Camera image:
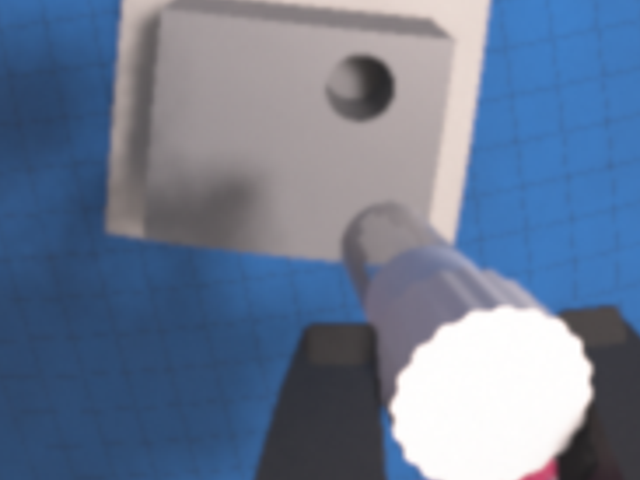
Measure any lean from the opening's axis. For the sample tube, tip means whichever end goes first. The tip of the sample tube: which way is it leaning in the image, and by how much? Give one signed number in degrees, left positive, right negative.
3°
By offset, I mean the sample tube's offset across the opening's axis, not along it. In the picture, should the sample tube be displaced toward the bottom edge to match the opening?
No
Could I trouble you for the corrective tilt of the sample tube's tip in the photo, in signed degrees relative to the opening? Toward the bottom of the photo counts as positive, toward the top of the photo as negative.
-9°
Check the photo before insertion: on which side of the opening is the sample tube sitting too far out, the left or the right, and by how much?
The left, 3 mm
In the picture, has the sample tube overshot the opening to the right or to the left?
It has overshot to the left.
